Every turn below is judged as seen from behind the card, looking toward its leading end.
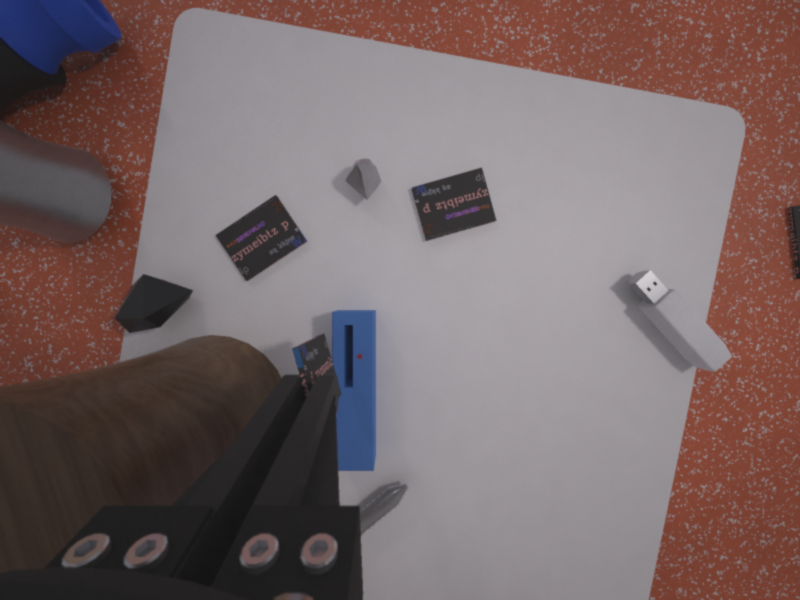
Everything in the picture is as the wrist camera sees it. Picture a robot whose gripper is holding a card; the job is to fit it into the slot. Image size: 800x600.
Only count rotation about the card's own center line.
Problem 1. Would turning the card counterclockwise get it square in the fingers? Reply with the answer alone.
No

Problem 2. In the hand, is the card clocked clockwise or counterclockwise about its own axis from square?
Counterclockwise
